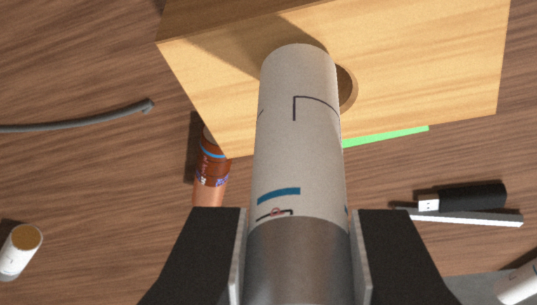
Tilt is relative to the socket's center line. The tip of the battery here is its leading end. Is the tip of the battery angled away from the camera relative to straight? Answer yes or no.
yes
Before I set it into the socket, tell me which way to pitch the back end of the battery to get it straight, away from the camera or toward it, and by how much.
Away from the camera by 1.8°
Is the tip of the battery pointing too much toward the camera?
No
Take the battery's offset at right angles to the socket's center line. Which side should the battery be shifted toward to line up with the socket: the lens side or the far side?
the far side
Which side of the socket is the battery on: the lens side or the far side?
the lens side
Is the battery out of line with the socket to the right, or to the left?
left
